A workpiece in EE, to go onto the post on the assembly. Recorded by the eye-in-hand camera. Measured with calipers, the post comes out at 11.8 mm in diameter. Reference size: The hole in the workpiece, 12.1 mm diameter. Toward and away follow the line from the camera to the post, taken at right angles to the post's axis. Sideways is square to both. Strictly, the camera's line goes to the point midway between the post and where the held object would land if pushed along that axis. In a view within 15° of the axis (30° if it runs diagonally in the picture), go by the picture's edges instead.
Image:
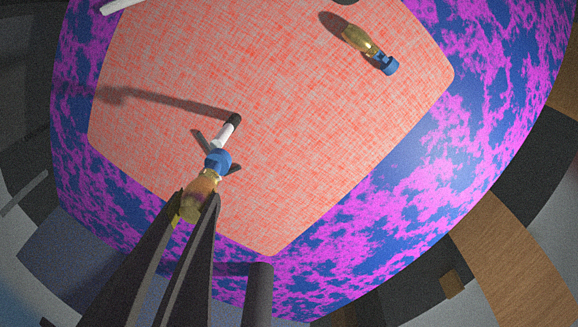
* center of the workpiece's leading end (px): (219, 159)
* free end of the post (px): (216, 145)
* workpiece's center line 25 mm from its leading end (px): (211, 174)
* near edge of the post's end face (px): (219, 140)
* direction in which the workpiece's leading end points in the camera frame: [0.00, -0.50, 0.87]
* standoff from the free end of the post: 6 mm
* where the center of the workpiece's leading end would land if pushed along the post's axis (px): (221, 156)
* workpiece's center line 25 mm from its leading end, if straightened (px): (211, 173)
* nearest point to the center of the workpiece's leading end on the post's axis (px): (213, 148)
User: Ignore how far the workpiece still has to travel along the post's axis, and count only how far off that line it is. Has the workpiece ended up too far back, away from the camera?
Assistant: Yes
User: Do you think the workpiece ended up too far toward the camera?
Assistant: No
